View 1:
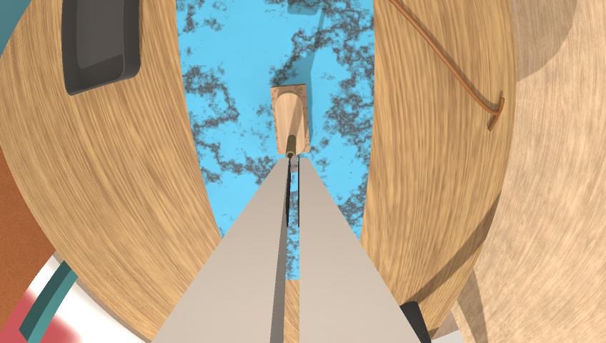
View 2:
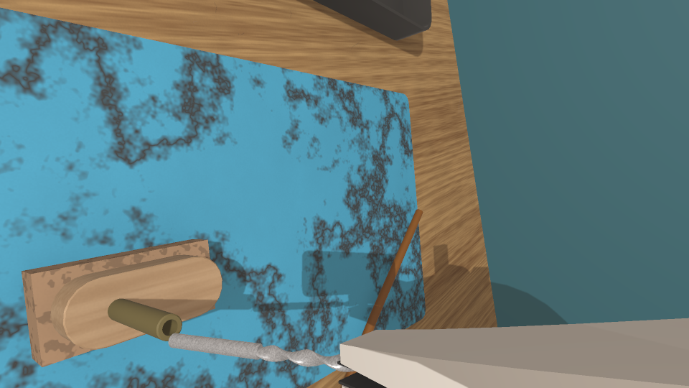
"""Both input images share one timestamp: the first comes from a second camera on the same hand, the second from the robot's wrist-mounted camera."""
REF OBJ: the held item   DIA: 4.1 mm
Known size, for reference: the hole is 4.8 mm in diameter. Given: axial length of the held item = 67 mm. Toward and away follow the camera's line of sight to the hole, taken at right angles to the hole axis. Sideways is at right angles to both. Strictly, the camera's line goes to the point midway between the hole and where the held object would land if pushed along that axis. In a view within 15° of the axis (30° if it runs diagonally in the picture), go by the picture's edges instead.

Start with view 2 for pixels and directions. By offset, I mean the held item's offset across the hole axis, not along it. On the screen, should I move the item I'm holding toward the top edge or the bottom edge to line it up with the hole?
top
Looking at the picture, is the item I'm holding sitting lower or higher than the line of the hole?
lower
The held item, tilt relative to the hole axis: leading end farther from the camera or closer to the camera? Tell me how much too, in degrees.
closer, 17°
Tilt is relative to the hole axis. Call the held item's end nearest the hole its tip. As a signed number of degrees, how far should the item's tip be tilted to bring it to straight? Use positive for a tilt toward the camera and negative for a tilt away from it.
-17°
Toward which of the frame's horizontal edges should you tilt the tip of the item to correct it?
Toward the top edge
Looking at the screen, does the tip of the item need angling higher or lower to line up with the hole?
Higher
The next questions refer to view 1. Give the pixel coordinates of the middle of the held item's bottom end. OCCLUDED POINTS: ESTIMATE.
(294, 157)
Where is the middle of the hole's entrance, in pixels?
(290, 155)
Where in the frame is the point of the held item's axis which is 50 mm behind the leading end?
(294, 165)
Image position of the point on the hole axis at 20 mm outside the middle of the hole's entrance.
(289, 167)
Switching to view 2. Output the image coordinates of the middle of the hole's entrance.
(170, 327)
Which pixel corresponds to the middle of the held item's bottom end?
(172, 340)
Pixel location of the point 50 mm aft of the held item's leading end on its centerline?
(327, 360)
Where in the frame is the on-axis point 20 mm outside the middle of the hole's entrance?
(205, 340)
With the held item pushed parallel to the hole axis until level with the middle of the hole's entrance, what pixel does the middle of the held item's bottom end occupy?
(168, 338)
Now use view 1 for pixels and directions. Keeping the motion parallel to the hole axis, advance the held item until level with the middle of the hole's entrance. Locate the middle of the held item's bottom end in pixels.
(294, 156)
